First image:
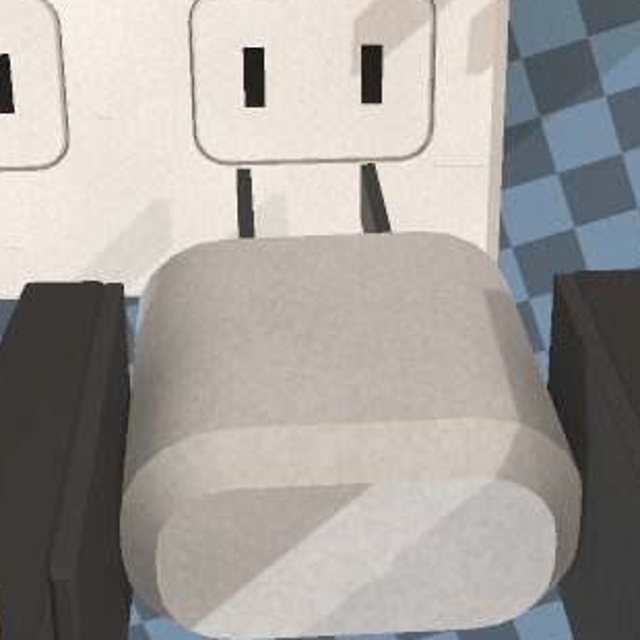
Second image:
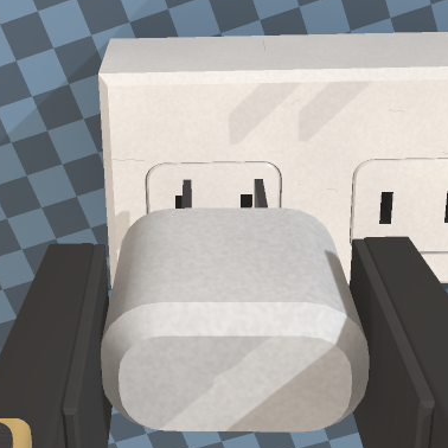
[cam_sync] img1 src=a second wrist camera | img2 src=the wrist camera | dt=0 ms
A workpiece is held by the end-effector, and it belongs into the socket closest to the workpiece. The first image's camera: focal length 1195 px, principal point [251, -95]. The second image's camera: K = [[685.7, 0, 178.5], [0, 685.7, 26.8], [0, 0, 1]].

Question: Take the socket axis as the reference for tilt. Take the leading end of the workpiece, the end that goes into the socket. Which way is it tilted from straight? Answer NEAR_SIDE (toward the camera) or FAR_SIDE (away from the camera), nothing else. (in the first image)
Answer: NEAR_SIDE
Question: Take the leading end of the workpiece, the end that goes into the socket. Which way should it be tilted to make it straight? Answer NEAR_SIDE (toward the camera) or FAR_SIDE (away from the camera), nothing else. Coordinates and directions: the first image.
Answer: FAR_SIDE
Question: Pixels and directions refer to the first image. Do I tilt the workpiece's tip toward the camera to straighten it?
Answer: No.
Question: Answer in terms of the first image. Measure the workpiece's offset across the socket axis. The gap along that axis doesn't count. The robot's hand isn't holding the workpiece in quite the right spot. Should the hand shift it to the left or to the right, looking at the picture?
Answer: It should shift it to the right.
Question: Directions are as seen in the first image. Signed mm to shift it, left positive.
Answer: -2.2 mm
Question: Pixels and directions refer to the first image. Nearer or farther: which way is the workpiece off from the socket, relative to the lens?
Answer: Farther
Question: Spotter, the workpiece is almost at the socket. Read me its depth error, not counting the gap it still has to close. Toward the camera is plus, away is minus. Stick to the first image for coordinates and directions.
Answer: -8.6 mm
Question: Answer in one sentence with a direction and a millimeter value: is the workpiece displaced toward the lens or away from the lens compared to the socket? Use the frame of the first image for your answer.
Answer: It is displaced 8.6 mm away from the lens.
